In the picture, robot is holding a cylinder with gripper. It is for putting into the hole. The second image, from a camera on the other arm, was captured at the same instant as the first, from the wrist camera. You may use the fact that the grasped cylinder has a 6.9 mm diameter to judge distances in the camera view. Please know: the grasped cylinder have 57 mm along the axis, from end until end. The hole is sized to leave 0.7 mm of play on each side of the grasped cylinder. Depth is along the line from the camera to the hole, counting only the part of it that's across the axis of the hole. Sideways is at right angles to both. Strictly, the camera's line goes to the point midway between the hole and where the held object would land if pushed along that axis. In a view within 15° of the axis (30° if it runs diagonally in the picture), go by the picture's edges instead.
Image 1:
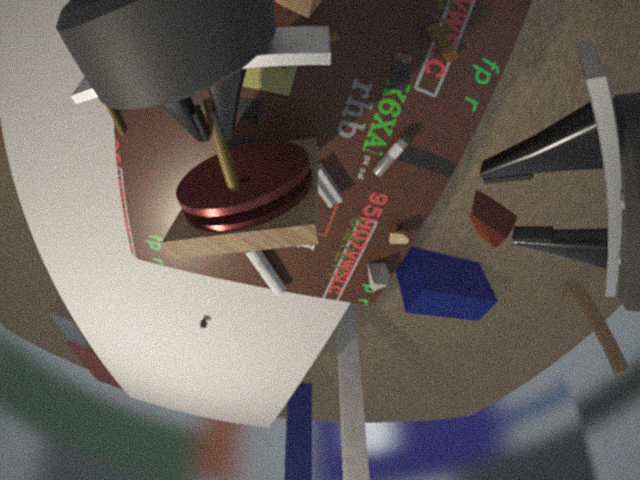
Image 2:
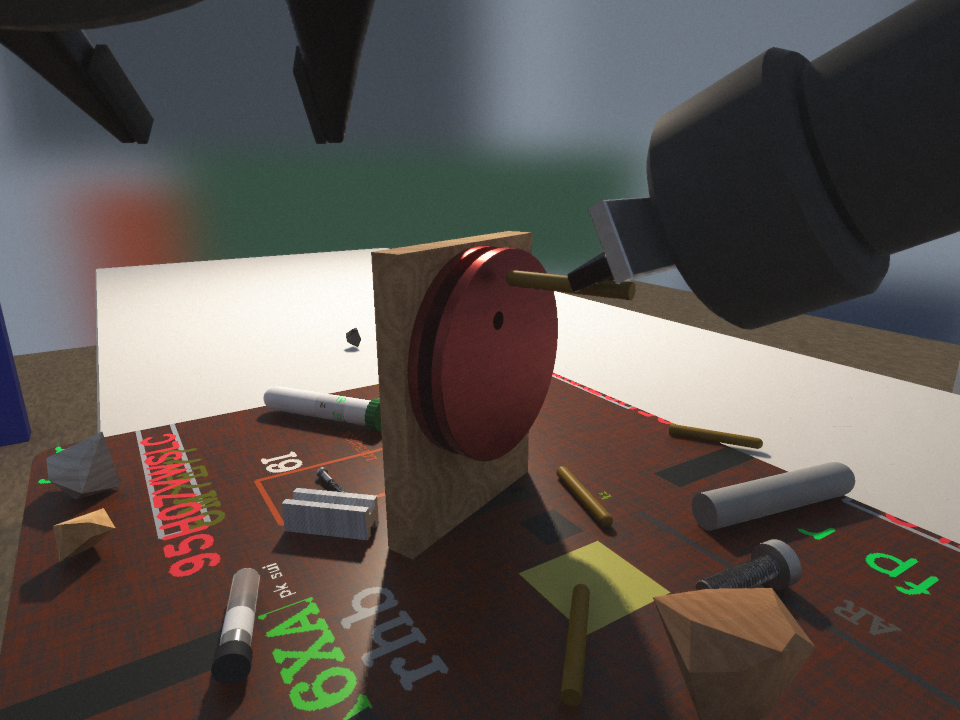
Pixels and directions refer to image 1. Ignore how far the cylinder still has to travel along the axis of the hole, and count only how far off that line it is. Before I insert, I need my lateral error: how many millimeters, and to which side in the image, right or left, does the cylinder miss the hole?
8.0 mm, left
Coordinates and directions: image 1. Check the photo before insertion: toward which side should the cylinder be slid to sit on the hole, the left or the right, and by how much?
The right, 8.0 mm
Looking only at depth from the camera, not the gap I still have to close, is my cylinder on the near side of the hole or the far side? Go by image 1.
It's on the near side.
